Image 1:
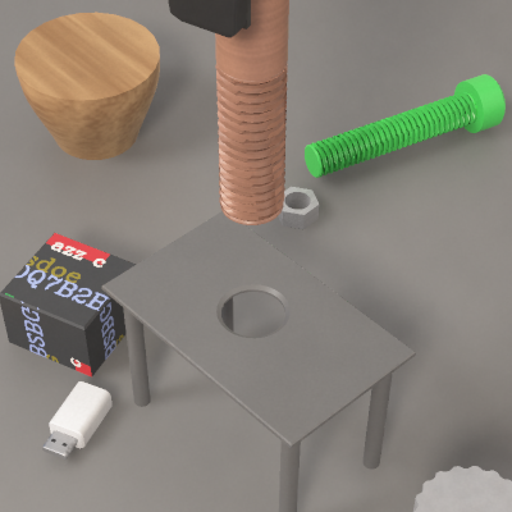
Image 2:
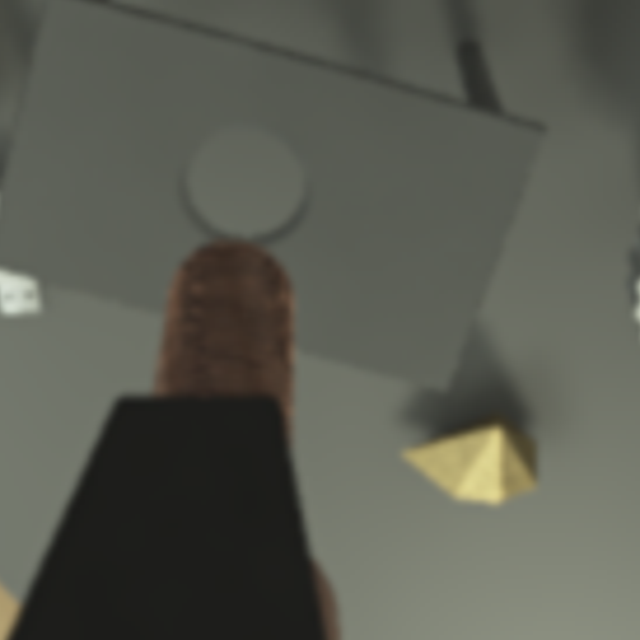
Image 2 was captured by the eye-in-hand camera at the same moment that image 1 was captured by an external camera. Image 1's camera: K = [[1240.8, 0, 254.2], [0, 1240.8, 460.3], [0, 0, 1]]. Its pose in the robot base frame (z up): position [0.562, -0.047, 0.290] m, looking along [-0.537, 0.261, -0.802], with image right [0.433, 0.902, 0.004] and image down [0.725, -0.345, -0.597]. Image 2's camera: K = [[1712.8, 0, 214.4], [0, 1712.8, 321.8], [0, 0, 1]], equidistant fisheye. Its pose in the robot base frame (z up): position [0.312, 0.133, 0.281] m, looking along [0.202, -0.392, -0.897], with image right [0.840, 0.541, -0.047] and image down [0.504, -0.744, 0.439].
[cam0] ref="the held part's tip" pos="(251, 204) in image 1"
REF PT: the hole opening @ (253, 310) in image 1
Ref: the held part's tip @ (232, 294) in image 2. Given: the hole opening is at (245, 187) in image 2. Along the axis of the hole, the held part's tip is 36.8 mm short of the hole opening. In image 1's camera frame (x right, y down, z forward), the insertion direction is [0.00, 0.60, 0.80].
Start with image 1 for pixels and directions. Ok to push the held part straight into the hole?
Yes. It's lined up and straight, so push it straight in.
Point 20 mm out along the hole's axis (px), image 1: (253, 256)
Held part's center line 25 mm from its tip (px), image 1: (251, 120)
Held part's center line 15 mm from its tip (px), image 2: (227, 348)
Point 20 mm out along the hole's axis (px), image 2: (240, 241)
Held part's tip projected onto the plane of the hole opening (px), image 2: (241, 187)
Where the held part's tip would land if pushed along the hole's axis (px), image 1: (251, 310)
